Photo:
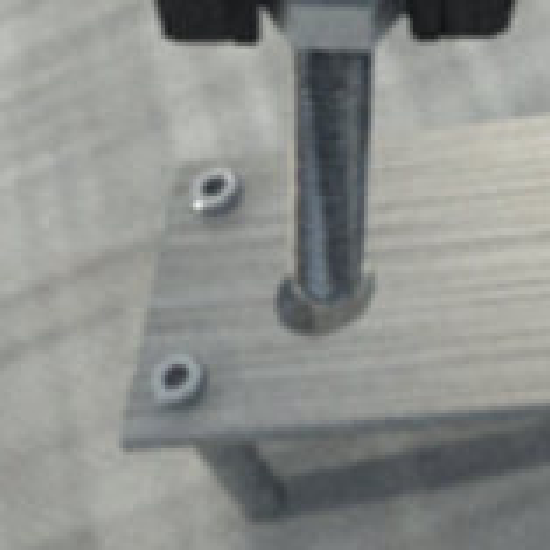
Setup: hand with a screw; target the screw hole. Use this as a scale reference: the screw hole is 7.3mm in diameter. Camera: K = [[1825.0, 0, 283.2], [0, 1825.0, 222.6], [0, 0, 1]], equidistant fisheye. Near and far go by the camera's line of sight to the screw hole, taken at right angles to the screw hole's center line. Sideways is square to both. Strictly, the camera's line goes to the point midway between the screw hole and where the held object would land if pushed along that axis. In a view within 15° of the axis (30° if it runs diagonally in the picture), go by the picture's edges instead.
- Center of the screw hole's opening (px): (324, 293)
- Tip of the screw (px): (326, 278)
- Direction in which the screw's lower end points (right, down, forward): [0.00, 0.64, 0.76]
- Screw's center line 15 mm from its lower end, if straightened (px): (261, 161)
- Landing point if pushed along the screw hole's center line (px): (379, 374)
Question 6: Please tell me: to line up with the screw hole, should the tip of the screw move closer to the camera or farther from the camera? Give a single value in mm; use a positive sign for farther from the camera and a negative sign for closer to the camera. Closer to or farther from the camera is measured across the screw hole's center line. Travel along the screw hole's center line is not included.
11.3
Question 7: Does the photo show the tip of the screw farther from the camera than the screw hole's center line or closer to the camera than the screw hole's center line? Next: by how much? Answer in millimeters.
11.3 mm closer
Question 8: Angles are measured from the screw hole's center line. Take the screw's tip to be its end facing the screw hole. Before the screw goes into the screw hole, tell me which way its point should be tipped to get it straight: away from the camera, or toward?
Toward
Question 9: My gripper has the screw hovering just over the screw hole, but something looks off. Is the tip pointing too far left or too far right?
Too far left.
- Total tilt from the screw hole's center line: 20°
